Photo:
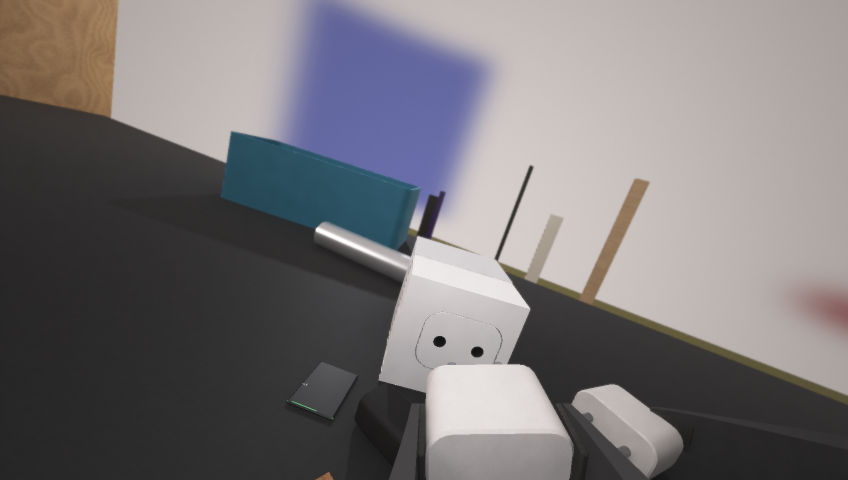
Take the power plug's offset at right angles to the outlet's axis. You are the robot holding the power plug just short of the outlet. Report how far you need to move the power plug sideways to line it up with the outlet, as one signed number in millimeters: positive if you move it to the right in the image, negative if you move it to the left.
-5 mm

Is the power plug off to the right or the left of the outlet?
It's off to the right.

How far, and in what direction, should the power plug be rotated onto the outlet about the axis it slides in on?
17 degrees clockwise

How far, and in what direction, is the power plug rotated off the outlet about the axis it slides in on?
17 degrees counterclockwise

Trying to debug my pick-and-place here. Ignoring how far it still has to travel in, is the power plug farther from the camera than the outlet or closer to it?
Closer

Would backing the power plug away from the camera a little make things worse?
No

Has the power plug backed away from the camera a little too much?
No
